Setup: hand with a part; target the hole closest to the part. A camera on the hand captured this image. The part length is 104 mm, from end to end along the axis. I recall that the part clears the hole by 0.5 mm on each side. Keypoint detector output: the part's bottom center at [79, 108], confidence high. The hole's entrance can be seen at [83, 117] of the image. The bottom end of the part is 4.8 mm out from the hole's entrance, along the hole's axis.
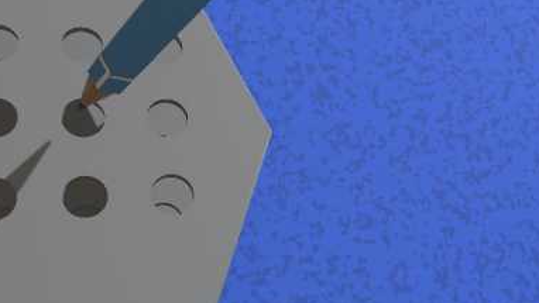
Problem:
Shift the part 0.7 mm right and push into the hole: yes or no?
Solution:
No. Tilt the part's top 21° left and 3° to the far side, pivoting on its bottom. Then make that move, and guide it straight in.
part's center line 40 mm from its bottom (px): [156, 21]
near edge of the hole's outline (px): [84, 137]
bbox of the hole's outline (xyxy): [61, 98, 105, 137]
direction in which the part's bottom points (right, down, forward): [-0.54, 0.28, 0.79]
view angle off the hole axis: 26°
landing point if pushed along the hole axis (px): [80, 117]
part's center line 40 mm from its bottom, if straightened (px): [72, 2]
